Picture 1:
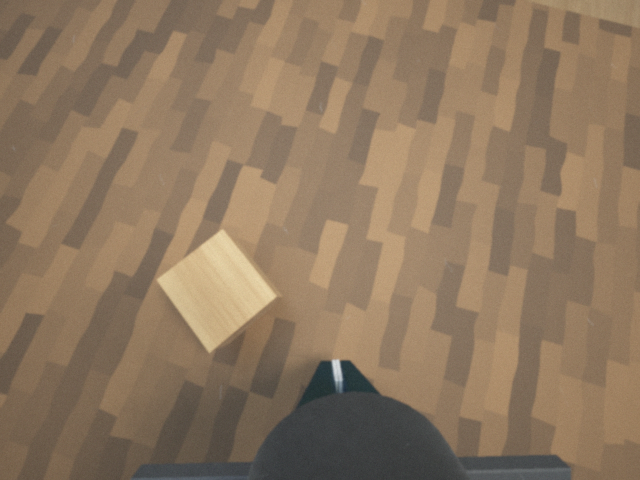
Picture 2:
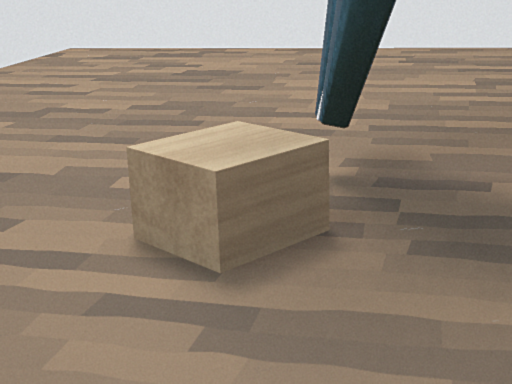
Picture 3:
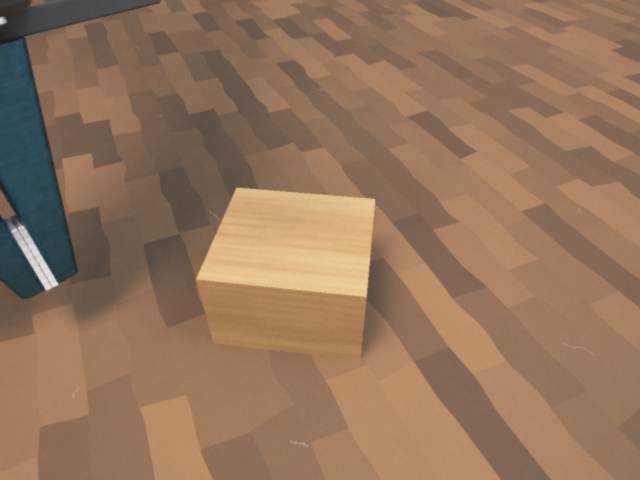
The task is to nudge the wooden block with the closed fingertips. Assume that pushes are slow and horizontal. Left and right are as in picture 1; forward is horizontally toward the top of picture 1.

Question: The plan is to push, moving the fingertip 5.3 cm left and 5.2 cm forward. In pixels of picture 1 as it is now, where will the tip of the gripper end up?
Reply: (245, 276)

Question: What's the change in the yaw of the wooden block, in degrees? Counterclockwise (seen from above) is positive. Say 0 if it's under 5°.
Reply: 29

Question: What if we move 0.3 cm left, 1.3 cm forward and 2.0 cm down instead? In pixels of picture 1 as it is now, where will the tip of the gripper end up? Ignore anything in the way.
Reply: (328, 340)

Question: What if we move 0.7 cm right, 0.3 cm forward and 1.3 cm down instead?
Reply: (345, 359)

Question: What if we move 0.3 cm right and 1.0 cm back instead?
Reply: (341, 390)

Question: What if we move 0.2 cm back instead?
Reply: (335, 373)
